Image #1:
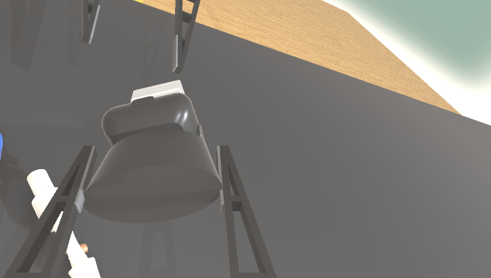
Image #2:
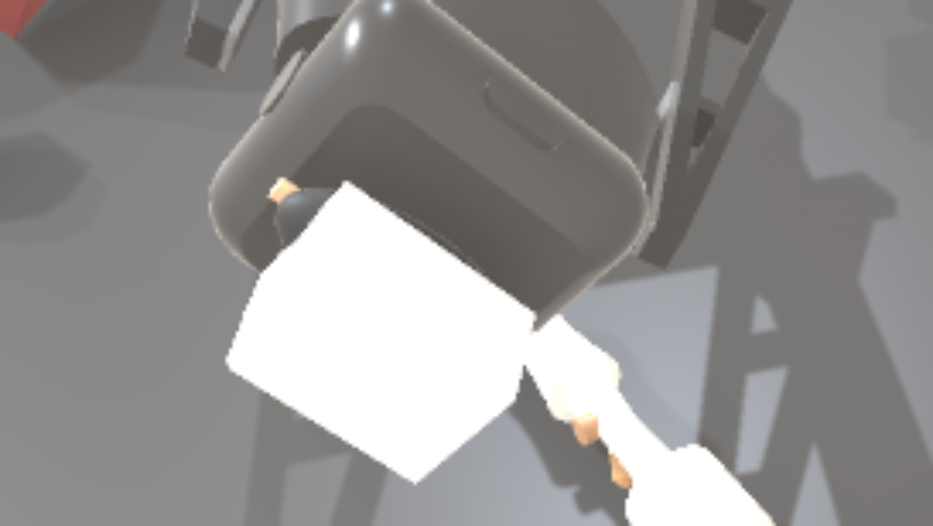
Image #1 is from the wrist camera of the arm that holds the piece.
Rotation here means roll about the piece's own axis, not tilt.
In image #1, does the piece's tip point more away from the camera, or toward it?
away

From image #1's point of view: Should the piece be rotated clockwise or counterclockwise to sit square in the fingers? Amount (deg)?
15° clockwise

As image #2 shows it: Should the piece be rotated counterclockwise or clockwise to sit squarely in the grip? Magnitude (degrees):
15° counterclockwise

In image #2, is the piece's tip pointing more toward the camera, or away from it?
toward

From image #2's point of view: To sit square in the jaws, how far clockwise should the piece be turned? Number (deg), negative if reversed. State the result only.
-15
